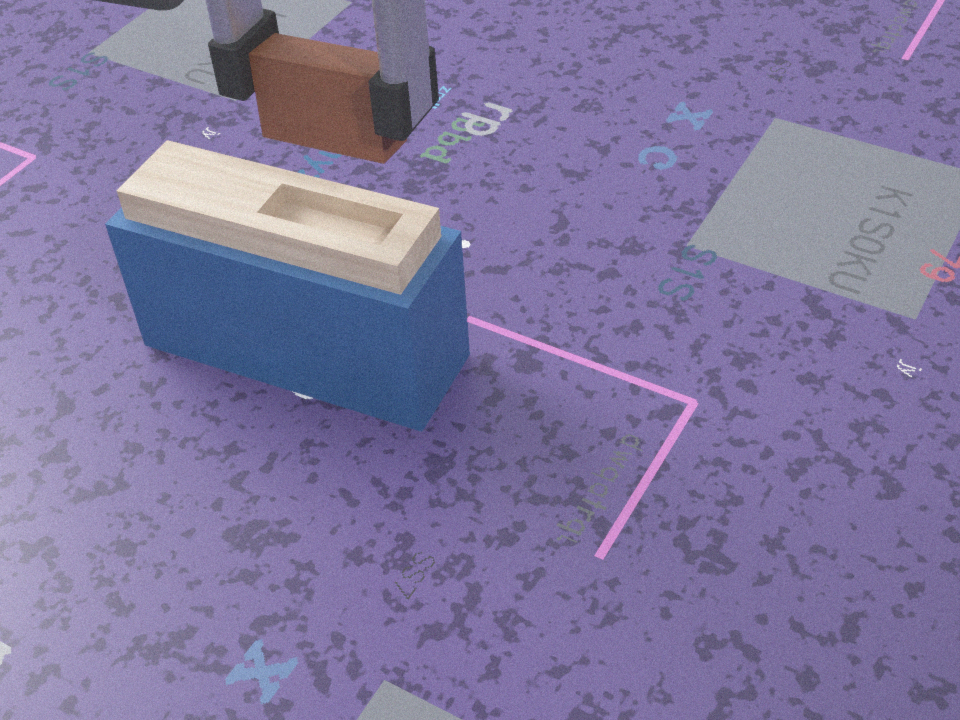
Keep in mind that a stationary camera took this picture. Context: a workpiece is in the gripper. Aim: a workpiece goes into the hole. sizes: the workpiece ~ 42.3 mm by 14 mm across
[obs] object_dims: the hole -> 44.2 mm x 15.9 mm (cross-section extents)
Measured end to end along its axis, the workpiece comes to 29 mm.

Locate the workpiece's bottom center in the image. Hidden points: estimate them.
[334, 140]
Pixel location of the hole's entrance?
[329, 213]
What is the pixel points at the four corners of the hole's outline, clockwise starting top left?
[281, 183], [403, 214], [380, 245], [256, 212]
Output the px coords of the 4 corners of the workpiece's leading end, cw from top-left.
[266, 138], [288, 119], [404, 143], [383, 164]
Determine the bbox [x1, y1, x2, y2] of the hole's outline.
[256, 183, 403, 245]
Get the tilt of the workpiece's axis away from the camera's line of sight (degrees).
61
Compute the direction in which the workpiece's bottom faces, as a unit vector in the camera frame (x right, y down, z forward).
[0.04, 0.77, 0.64]
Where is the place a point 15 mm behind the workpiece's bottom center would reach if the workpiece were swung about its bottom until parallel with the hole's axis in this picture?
[328, 98]
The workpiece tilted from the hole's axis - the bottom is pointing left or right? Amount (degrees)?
1 degree left
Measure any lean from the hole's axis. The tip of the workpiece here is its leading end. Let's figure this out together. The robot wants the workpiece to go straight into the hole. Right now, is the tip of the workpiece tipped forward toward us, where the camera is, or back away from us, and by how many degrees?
Forward toward us, 6 degrees.
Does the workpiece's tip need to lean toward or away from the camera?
It needs to lean away from the camera.
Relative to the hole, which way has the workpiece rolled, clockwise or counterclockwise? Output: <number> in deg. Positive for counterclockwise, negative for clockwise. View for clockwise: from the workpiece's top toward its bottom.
-2
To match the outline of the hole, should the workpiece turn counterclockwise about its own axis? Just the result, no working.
yes
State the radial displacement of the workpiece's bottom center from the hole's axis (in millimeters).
5.0
